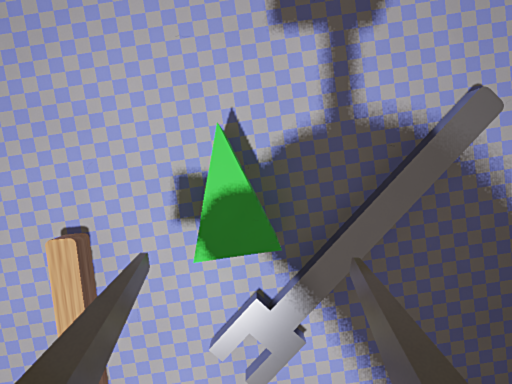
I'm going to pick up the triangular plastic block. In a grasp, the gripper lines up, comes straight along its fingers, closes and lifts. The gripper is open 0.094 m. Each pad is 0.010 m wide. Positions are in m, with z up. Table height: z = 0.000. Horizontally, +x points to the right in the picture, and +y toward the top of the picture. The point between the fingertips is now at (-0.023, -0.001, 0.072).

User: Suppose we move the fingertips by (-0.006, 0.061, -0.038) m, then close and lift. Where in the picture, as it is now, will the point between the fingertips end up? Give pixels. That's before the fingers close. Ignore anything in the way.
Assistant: (240, 137)

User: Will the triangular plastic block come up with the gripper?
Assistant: Yes.
